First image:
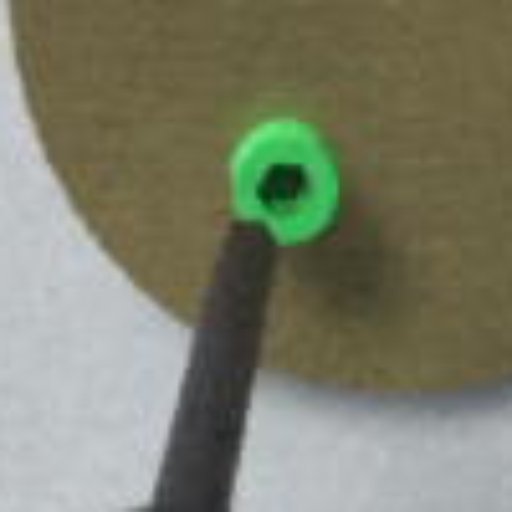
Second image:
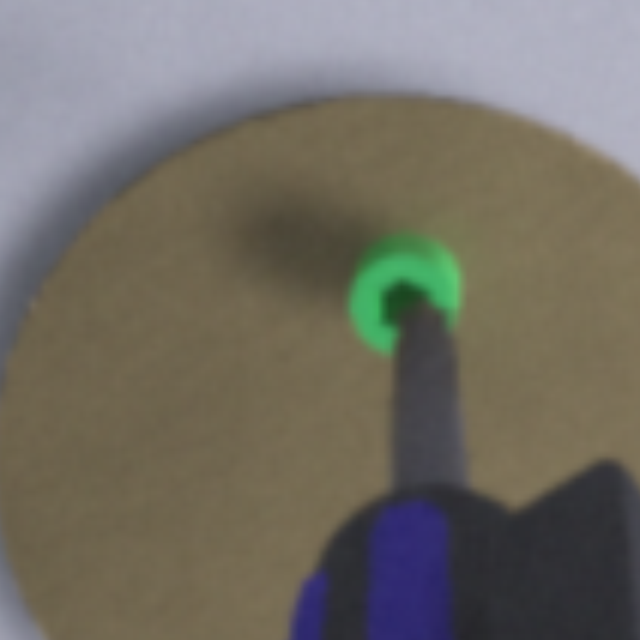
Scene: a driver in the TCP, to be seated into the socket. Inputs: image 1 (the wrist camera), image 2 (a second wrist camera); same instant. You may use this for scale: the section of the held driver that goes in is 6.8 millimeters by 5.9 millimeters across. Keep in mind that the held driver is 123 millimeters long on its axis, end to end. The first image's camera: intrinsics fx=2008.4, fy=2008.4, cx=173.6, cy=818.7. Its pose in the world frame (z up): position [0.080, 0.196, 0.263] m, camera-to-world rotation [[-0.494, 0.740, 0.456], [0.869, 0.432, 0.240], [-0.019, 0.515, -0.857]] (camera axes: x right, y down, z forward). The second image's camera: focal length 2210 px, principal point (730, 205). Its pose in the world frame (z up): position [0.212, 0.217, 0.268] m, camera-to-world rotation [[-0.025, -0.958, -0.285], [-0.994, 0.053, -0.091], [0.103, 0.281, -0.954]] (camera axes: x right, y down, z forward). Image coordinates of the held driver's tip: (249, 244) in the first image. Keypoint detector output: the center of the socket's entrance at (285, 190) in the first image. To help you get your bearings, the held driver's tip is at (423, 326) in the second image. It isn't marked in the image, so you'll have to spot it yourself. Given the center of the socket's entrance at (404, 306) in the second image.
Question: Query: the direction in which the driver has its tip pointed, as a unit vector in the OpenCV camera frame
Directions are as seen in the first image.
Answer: [0.11, -0.57, 0.82]

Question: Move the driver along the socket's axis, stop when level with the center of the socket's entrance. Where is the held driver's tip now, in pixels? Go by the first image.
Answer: (247, 204)

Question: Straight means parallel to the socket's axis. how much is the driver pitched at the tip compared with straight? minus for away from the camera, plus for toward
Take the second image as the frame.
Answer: -6°

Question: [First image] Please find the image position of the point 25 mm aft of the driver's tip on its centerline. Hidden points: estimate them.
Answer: (231, 326)

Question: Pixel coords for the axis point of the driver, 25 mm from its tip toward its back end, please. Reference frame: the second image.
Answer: (425, 385)

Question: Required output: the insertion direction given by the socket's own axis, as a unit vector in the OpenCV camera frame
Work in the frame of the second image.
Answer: [-0.10, -0.28, 0.95]

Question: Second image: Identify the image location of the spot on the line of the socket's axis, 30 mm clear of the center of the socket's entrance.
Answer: (393, 399)

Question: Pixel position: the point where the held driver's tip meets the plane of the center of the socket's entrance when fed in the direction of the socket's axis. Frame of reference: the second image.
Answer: (428, 275)

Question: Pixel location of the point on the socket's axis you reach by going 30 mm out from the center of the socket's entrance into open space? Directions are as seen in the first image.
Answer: (293, 260)

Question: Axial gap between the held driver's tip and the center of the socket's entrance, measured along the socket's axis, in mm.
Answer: 18 mm

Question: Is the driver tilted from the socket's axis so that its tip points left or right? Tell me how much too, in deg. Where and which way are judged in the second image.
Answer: 2 degrees left

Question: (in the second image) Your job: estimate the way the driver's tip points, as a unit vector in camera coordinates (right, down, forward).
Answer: [-0.14, -0.18, 0.97]

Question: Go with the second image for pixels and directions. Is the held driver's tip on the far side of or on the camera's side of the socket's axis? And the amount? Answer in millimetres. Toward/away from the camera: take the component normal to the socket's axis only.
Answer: 4 mm to the camera's side

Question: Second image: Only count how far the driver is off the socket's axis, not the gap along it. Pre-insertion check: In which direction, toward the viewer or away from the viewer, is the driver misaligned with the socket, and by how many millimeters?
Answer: Toward the viewer, 4 mm

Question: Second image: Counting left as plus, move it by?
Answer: 2 mm

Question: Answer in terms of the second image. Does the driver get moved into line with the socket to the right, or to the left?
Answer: left
